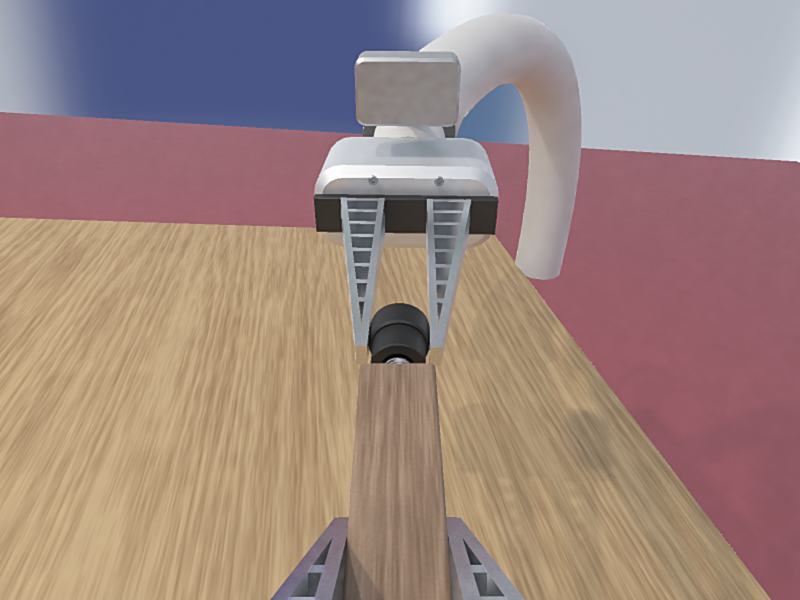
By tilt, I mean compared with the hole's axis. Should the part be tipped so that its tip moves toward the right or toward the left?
Its tip should move toward the right.

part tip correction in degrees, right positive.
2

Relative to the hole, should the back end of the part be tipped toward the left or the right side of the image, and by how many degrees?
Toward the left side, 2 degrees

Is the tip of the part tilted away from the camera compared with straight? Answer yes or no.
no

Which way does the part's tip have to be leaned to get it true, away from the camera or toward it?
Away

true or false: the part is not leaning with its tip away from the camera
true

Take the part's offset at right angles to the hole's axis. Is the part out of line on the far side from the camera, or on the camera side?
On the camera side, 4.5 mm.

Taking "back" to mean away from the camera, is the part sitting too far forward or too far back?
too far forward
